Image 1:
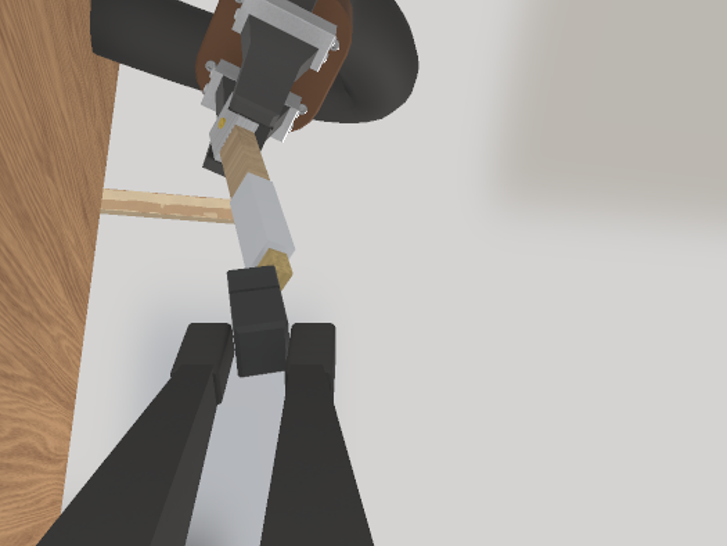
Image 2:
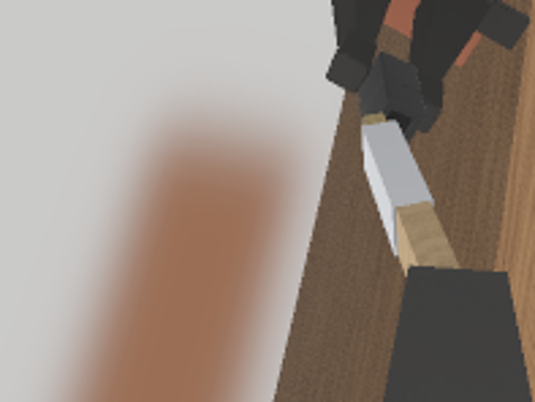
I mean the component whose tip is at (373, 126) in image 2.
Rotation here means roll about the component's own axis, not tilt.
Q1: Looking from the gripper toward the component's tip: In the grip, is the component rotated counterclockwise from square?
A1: Yes
